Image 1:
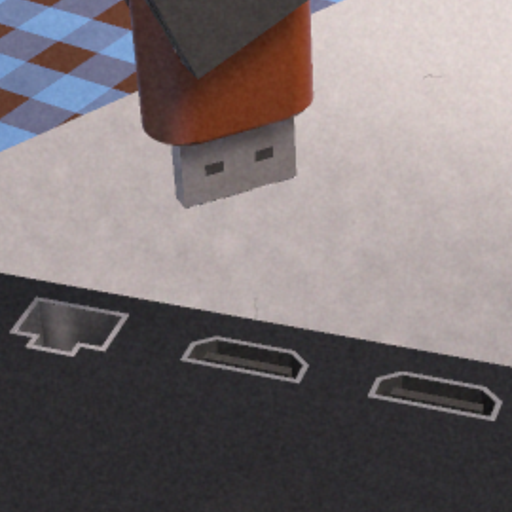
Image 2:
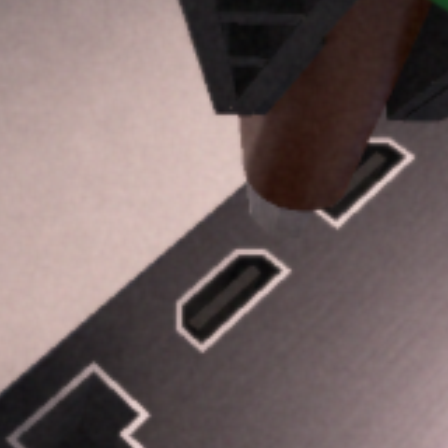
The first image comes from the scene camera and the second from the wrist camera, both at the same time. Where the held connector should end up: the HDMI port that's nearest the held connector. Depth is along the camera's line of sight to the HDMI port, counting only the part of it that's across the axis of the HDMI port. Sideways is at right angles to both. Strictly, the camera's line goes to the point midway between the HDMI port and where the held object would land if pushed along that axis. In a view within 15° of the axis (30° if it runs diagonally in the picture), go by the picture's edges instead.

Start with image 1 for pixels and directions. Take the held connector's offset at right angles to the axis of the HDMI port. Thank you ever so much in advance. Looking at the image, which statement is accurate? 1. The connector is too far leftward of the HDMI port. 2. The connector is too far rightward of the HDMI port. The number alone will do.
1
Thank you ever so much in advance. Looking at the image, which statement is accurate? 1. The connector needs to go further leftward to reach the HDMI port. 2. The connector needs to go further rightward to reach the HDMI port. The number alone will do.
2
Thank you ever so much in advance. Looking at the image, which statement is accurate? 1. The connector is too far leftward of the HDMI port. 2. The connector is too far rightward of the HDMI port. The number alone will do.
1
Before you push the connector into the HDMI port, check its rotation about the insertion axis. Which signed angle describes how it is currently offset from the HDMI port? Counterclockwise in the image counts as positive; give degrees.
+44°
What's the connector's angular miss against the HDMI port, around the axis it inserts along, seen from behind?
44 degrees counterclockwise
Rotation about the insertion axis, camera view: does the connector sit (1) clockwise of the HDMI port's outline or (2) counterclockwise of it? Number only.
2
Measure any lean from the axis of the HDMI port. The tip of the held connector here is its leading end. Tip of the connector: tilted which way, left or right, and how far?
2° to the right
